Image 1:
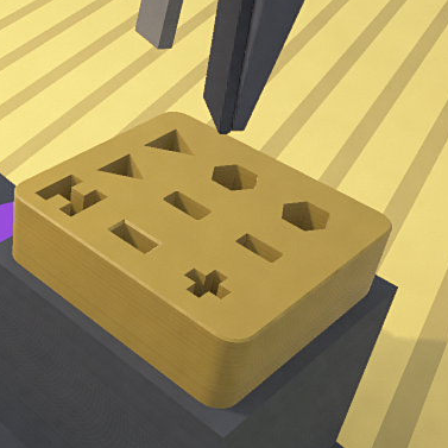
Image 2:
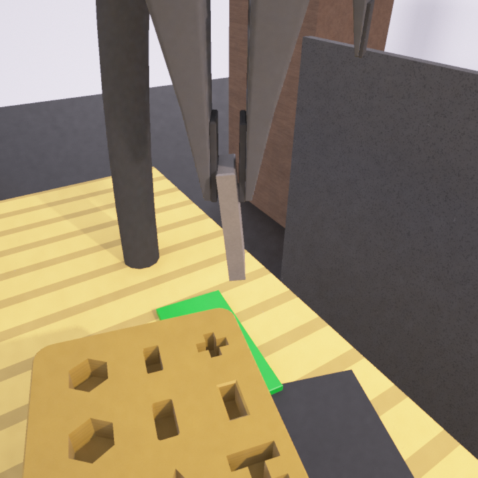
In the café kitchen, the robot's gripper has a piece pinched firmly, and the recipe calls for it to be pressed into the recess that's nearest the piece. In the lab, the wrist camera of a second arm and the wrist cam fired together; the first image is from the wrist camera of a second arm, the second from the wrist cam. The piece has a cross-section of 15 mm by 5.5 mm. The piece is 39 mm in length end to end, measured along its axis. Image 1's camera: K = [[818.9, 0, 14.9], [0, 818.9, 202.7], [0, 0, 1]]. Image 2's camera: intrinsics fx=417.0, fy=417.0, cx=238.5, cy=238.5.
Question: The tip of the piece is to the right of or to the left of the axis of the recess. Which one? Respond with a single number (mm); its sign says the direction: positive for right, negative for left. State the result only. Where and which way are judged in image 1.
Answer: -3.0
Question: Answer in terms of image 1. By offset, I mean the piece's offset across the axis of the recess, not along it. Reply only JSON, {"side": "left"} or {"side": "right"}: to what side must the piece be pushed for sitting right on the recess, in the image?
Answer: {"side": "right"}
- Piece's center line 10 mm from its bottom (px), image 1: [159, 11]
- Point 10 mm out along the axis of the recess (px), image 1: [137, 215]
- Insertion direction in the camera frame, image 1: [-0.02, 0.80, 0.59]
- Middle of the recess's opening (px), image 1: [134, 236]
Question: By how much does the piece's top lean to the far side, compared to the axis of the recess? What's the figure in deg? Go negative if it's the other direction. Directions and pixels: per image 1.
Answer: 3
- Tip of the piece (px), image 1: [152, 40]
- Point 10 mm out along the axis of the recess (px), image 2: [232, 385]
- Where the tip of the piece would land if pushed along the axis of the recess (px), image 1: [127, 231]
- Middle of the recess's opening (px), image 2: [232, 399]
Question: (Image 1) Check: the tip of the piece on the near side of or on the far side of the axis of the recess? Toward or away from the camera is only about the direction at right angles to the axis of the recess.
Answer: Far side
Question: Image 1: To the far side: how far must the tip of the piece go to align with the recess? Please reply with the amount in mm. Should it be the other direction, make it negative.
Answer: -2.5
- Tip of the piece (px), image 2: [237, 267]
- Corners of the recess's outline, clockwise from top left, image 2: [218, 386], [235, 381], [247, 413], [229, 418]
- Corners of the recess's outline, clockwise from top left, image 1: [110, 229], [125, 220], [159, 243], [144, 252]
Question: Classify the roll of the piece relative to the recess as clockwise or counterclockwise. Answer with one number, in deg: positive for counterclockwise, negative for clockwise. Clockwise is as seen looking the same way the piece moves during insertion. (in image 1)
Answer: -19
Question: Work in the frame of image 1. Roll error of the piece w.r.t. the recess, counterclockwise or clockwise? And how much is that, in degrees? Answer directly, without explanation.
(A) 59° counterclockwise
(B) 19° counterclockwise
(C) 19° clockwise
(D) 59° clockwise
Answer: C
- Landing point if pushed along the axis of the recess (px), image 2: [235, 406]
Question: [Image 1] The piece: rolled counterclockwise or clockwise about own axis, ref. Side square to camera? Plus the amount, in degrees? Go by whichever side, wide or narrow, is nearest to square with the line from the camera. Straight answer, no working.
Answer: Counterclockwise, 36°
